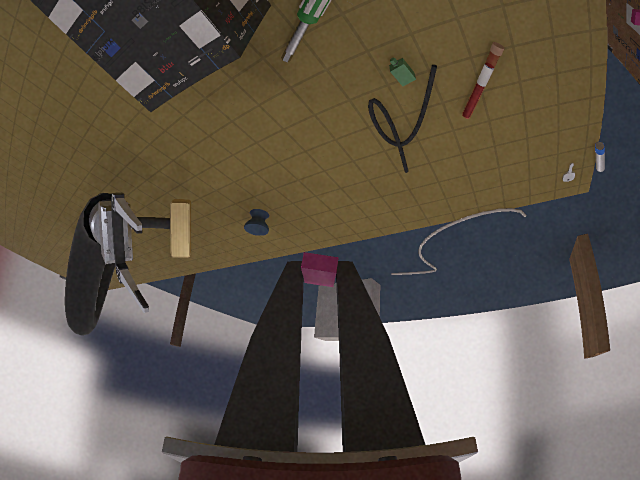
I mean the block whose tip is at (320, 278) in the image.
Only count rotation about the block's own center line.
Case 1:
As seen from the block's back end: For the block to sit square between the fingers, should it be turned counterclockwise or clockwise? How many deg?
Counterclockwise, 9°
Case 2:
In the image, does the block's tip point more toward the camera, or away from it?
Away
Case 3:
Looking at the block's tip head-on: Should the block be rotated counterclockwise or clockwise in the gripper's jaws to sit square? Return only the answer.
Clockwise
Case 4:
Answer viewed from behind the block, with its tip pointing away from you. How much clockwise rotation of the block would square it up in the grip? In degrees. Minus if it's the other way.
-9
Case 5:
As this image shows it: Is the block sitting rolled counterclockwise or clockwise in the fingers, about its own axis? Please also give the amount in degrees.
Clockwise, 9°
